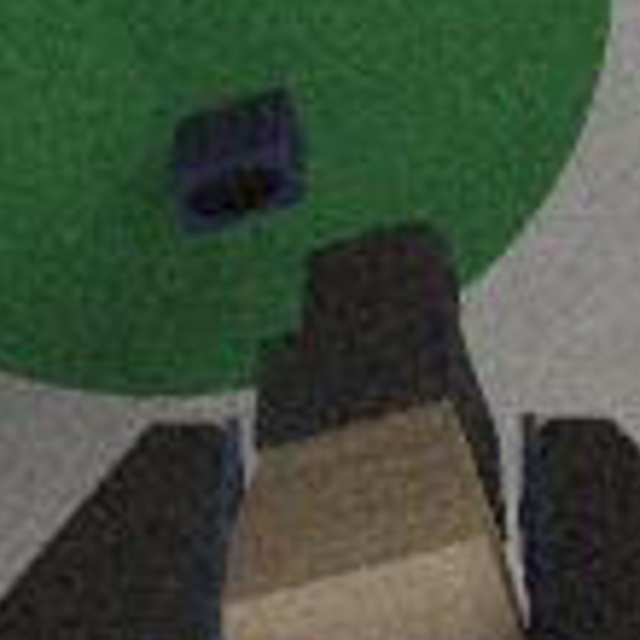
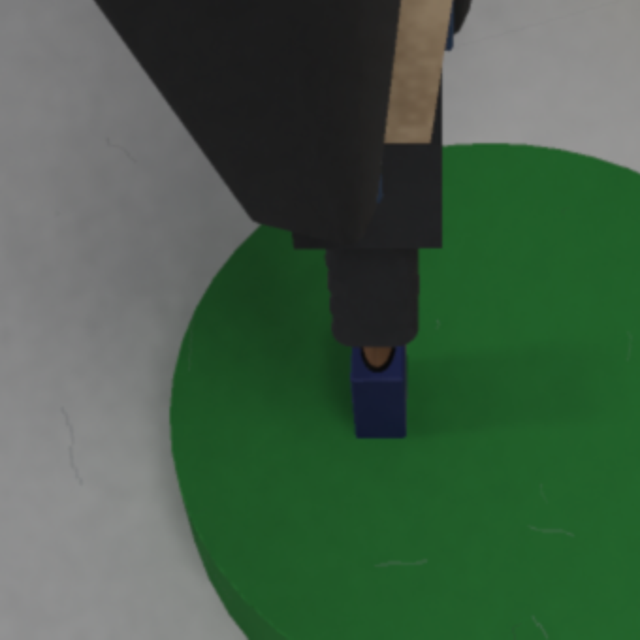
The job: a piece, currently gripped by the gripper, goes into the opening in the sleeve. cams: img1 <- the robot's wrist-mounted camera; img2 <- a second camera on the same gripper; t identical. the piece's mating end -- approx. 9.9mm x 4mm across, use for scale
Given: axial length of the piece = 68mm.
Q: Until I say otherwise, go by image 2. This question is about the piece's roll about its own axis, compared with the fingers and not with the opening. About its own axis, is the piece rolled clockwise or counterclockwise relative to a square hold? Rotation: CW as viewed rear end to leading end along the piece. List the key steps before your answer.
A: Across its leading end, its midline runs from (363, 337) to (392, 336)
Square in the fingers, that would run from (364, 333) to (391, 340)
So it's rolled about 18° counterclockwise
Answer: counterclockwise
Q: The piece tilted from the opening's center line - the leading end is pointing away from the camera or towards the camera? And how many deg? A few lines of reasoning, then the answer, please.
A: Leading end at (378, 337)
20 mm back along its center line: (372, 237)
If it were straight, that would be at (372, 238)
The difference has a component of 0.5 px away from the camera
At about 6.28 px/mm, that's 0.5 / 6.28 = 0.1 mm
Its rear end leans asin(0.1 / 20) = 0° that way
Answer: 0 degrees
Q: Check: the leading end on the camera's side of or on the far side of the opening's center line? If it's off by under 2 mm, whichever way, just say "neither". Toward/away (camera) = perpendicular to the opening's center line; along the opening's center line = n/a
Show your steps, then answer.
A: Image 2: leading end at (378, 337), opening at (378, 341)
Image 1: leading end at (382, 243), opening at (234, 192)
Let g be the gap along the axis, d the offset away from image 2's camera, and s the offset to the right in image 2
s ≈ 0.0 mm
In image 2 it looks 0.6 mm out along the axis: 0.59 g + 0.81 d = 0.6
In image 1 it looks 15.6 mm across the axis (right is positive): -0.85 d - 0.52 s = 15.6
Solving: g = 26.2 mm, d = -18.4 mm
Answer: camera's side
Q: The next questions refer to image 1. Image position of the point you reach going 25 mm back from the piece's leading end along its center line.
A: (382, 371)
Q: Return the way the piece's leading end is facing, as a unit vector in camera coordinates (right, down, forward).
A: [-0.01, -0.60, 0.80]
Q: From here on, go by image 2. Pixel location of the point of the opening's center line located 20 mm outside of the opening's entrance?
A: (373, 260)
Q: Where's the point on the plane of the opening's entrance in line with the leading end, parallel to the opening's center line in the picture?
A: (384, 444)
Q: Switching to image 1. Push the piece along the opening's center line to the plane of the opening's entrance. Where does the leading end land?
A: (382, 134)
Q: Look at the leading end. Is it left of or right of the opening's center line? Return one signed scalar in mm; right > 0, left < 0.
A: 16.3
